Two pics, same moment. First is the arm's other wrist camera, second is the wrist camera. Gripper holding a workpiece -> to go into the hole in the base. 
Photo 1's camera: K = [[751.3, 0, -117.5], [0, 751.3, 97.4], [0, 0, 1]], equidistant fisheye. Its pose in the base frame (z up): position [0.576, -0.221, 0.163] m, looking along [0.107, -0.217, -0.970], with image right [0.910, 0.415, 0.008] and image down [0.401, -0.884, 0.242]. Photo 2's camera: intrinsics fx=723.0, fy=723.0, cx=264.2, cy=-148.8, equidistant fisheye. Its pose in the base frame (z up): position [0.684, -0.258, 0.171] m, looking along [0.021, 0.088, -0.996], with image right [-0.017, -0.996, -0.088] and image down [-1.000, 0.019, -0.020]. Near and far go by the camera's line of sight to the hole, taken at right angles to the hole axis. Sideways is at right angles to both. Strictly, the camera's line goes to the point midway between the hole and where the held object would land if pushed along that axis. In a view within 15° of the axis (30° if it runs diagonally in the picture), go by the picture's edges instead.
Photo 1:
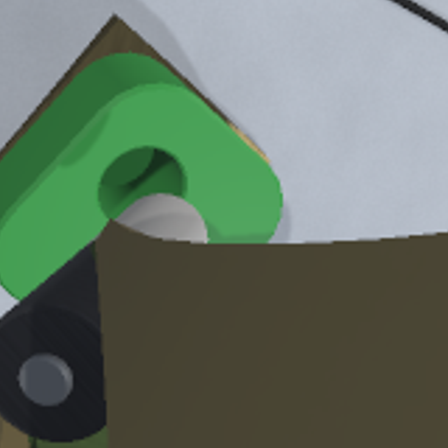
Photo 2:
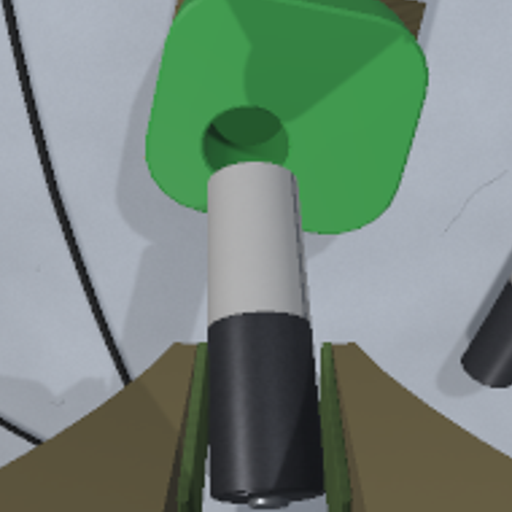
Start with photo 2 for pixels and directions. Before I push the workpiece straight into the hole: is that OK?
Not yet. Swing the workpiece's rear end 4° left and 32° to the near side, pivoting on its tip. Shift the workpiece 1.4 mm left. Then push it straight in.
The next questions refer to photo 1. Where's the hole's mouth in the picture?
[142, 191]
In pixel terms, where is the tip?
[162, 239]
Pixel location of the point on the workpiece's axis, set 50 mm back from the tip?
[48, 377]
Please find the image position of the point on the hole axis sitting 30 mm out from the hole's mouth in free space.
[199, 286]
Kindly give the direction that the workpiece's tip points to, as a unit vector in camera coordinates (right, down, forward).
[0.54, -0.08, 0.84]
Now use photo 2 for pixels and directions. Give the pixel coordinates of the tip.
[252, 184]
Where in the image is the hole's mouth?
[246, 147]
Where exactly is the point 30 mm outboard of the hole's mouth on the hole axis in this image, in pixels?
[240, 230]
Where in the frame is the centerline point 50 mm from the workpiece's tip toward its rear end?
[268, 498]
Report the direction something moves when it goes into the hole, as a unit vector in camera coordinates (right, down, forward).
[0.00, 0.00, 1.00]
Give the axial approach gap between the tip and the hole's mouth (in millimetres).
14.8 mm
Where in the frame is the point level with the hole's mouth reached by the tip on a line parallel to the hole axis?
[253, 148]
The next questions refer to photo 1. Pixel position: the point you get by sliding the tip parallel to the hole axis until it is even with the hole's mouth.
[137, 197]
